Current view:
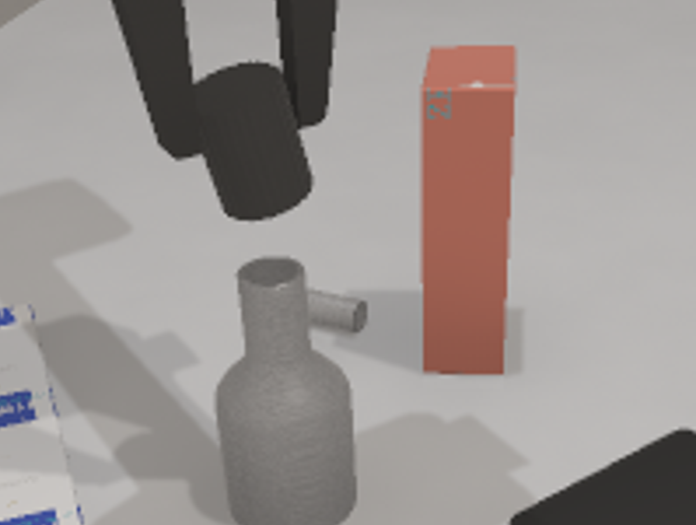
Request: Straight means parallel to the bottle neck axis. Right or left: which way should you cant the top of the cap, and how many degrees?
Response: Right, 12 degrees
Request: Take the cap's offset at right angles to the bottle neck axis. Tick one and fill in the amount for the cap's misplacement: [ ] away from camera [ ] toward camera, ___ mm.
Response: Away from camera, 4 mm
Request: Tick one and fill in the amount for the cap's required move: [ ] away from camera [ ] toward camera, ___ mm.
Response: Toward camera, 4 mm
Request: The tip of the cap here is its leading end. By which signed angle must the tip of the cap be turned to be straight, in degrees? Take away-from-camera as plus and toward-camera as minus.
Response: -7°
